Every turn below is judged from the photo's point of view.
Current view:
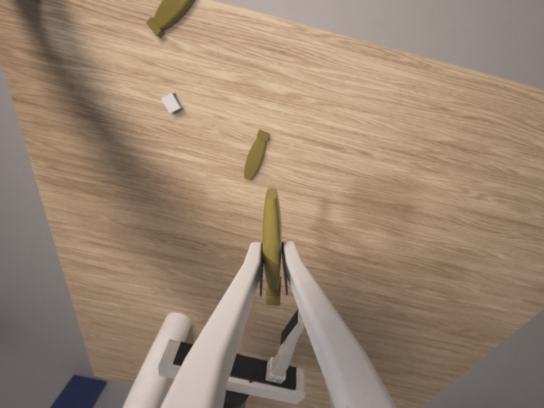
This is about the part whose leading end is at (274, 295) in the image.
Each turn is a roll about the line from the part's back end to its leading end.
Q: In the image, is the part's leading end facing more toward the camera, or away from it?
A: Away
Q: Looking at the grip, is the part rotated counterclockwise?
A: No
